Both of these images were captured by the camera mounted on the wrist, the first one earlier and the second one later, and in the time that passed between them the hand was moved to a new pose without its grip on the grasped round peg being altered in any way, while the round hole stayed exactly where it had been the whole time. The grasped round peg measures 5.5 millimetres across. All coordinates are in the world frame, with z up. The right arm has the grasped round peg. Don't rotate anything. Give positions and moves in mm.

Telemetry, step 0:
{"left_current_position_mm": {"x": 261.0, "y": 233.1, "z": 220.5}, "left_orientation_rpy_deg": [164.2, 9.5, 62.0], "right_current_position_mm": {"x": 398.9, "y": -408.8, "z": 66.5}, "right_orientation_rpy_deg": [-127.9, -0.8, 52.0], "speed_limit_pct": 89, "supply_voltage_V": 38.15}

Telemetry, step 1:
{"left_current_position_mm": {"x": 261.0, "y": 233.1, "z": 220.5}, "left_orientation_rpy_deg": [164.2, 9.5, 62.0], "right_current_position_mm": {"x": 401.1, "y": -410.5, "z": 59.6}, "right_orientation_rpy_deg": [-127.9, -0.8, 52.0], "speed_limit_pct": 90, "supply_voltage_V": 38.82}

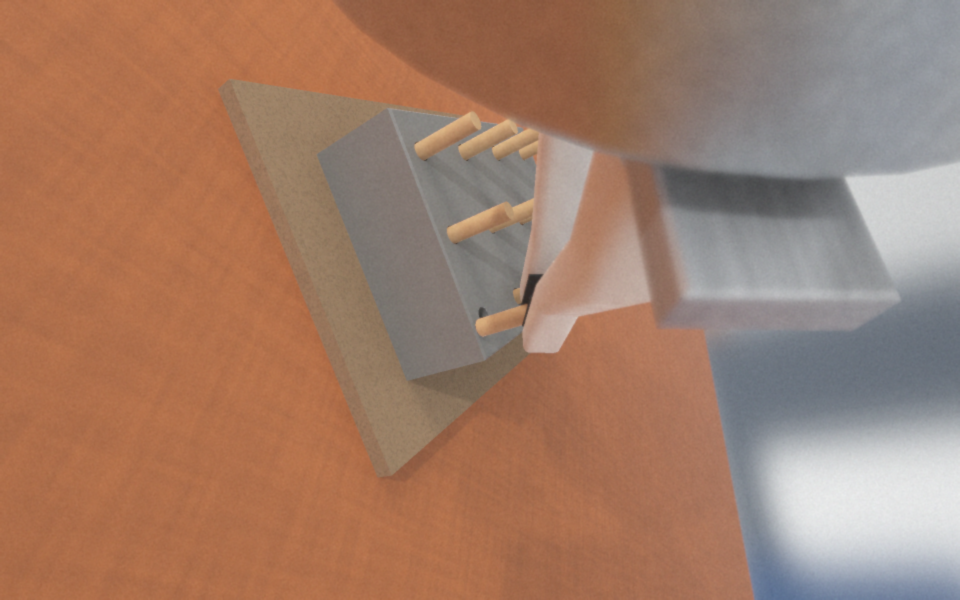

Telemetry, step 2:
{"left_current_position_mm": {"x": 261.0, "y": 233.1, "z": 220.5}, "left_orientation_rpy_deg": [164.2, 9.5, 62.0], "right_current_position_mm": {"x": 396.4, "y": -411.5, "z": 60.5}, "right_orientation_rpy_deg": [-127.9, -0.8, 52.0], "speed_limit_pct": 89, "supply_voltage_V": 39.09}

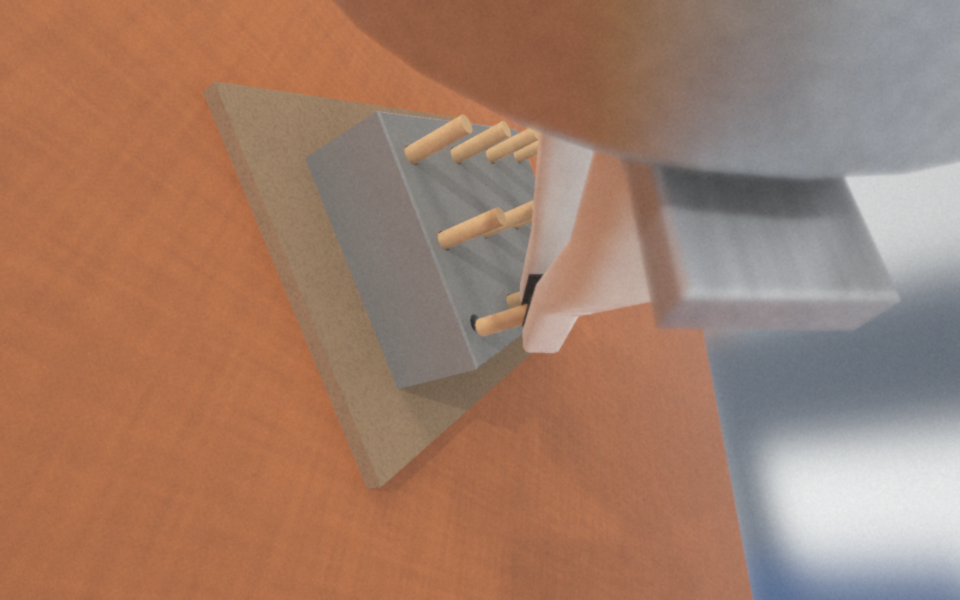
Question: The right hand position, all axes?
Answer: {"x": 396.4, "y": -411.5, "z": 60.5}
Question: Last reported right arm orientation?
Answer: [-127.9, -0.8, 52.0]
